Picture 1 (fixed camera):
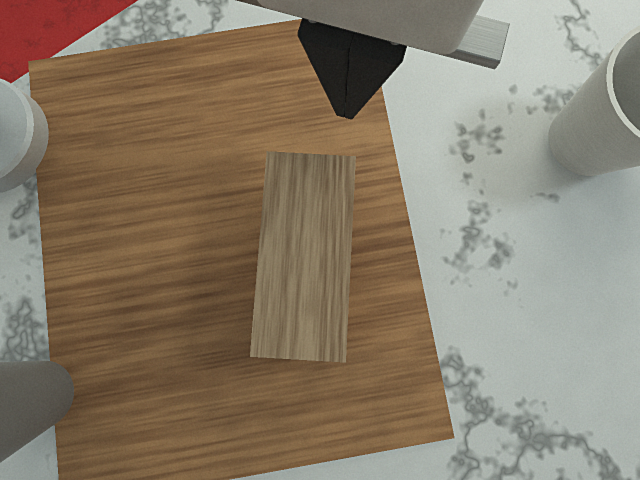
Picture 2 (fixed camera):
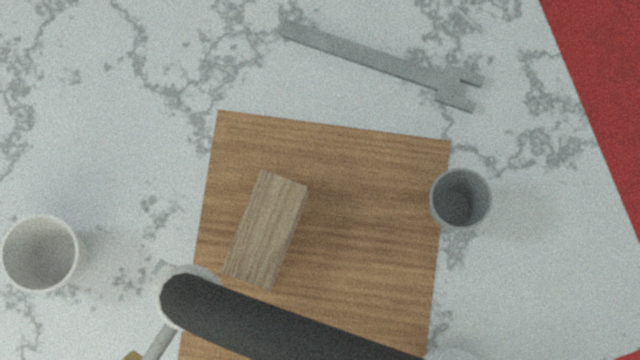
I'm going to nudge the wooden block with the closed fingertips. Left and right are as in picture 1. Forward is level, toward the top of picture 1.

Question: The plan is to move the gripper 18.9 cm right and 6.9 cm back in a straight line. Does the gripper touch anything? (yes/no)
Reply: no
